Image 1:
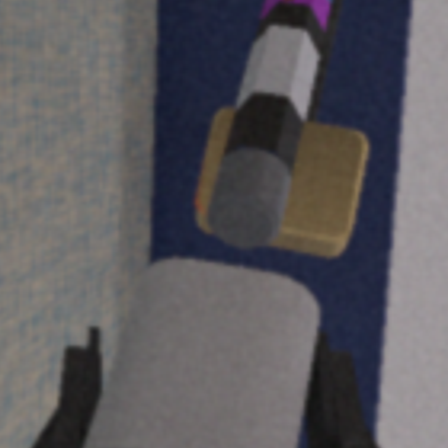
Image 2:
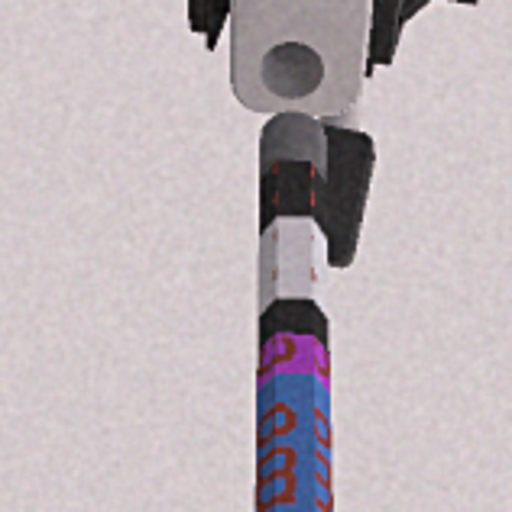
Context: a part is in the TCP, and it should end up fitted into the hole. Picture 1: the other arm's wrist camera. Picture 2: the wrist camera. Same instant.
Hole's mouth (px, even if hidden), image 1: (219, 311)
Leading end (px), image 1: (241, 226)
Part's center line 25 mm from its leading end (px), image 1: (270, 112)
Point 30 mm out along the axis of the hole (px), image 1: (256, 167)
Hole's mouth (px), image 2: (291, 71)
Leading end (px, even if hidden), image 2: (292, 133)
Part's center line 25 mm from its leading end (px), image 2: (292, 243)
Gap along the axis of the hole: 17.5 mm
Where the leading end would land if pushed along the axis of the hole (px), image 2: (292, 68)
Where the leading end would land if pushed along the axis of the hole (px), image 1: (219, 314)
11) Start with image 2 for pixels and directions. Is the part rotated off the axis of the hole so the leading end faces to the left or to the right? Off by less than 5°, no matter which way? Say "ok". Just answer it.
ok
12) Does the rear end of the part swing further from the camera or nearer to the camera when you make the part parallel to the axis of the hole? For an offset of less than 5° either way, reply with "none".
none
